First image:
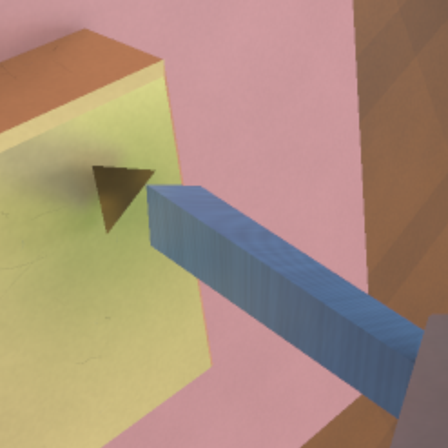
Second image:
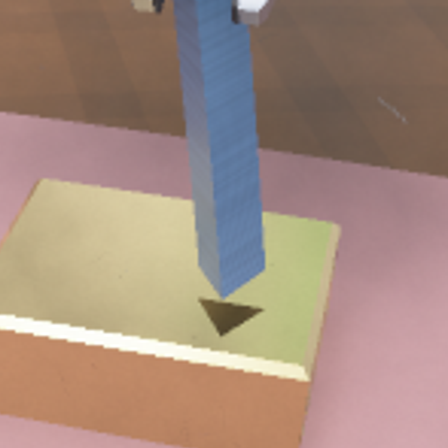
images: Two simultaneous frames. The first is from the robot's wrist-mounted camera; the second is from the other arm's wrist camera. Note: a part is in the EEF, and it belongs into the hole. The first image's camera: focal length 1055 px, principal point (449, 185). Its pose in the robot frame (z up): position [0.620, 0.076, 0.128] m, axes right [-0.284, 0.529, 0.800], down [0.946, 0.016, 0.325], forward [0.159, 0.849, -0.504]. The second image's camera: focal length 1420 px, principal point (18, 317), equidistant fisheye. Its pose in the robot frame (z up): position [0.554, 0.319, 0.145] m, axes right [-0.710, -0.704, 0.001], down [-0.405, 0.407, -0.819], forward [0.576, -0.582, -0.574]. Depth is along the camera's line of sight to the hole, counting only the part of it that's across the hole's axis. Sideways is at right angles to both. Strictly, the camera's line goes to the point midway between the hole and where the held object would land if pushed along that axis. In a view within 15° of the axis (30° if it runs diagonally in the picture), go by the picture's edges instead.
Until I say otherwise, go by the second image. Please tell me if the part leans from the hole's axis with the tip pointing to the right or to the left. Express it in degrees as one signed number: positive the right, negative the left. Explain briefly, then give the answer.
Tip at (229, 281)
30 mm back along its center line: (214, 98)
If it were straight, that would be at (246, 101)
The difference has a component of 32.2 px to the left
At about 7.24 px/mm, that's 32.2 / 7.24 = 4.4 mm
Its tail end leans asin(4.4 / 30) = 8° that way, so its tip points to the right
So: +8
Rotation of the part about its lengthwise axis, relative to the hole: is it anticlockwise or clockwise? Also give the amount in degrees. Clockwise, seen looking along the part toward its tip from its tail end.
0 degrees
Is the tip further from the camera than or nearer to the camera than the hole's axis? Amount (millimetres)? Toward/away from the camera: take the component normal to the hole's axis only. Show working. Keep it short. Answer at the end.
The second image: tip at (229, 281), hole at (228, 314)
The first image: tip at (163, 203), hole at (118, 190)
Let g be the gap along the axis, d the offset away from the second image's camera, and s the offset to the right in the second image
s ≈ -0.3 mm
In the second image it looks 4.9 mm out along the axis: 0.82 g + 0.57 d = 4.9
In the first image it looks 5.7 mm out along the axis: 0.69 g - 0.42 d - 0.59 s = 5.7
Solving: g = 7.1 mm, d = -1.6 mm
So: Nearer, 1.6 mm
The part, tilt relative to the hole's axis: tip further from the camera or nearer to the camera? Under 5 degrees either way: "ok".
ok
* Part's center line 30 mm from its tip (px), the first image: (335, 318)
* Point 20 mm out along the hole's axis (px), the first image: (223, 243)
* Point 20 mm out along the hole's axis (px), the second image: (239, 201)
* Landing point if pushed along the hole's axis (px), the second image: (225, 319)
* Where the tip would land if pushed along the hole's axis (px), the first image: (128, 186)
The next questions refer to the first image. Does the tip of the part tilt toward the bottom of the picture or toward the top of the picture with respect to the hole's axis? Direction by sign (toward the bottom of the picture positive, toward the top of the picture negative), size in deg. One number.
-6
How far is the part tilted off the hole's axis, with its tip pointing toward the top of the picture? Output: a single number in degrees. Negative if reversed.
+6
